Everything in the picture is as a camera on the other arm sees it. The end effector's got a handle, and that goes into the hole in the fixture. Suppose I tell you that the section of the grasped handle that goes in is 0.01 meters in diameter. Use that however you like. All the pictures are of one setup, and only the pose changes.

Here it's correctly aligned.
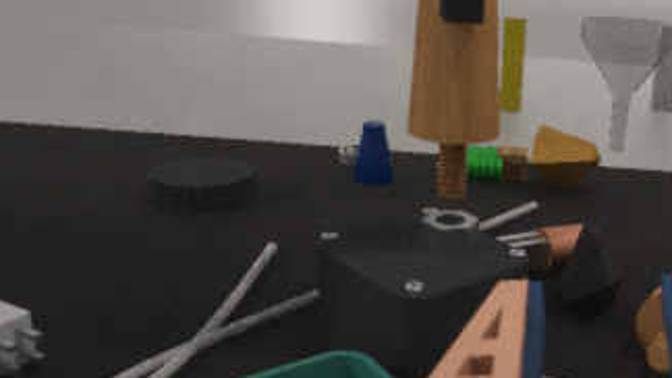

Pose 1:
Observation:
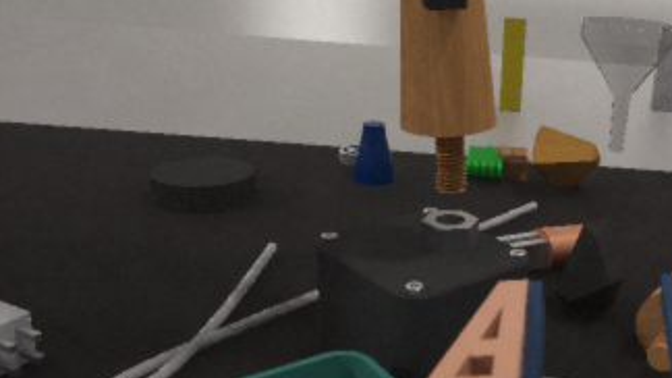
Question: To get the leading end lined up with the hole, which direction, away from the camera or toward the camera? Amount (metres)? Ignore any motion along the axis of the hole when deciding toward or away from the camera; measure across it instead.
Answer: away, 0.0091 m
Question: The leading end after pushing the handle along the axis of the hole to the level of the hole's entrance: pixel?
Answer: (450,229)

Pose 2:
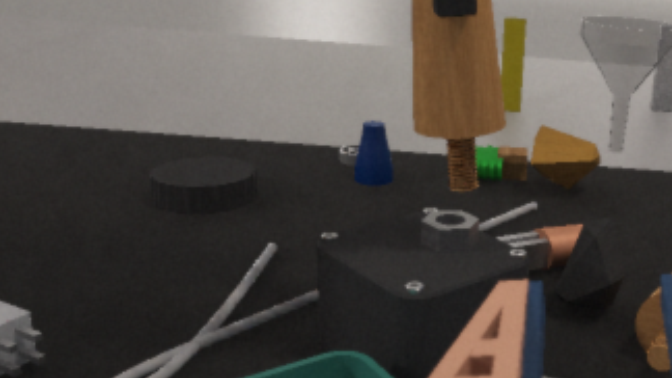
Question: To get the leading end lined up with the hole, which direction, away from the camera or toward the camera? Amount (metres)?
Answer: toward, 0.0010 m
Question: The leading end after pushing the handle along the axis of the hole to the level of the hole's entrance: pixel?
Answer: (462,218)

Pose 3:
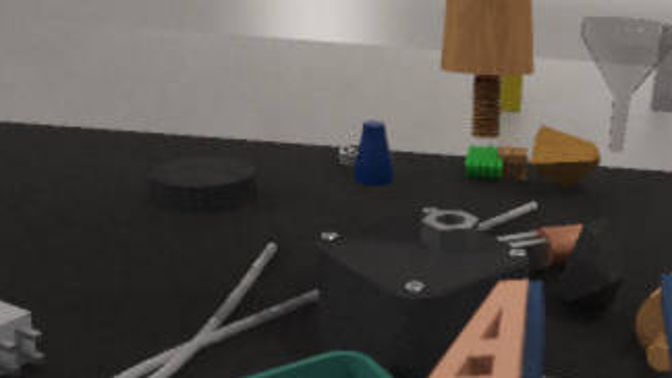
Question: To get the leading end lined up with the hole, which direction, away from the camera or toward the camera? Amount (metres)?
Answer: toward, 0.0015 m
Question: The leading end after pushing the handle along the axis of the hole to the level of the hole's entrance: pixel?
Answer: (481,219)

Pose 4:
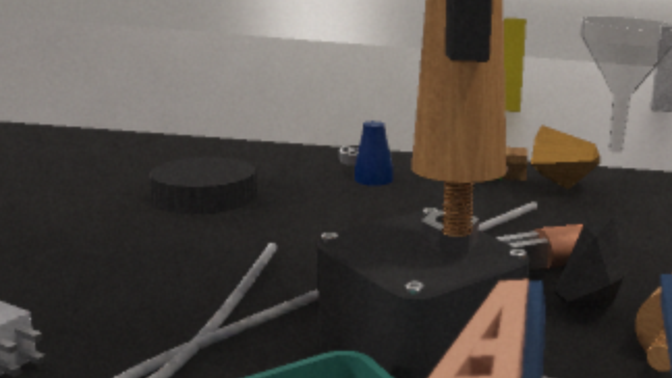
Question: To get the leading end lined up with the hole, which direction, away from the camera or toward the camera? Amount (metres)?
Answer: away, 0.0117 m
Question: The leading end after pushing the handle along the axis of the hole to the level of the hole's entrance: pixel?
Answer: (457,232)
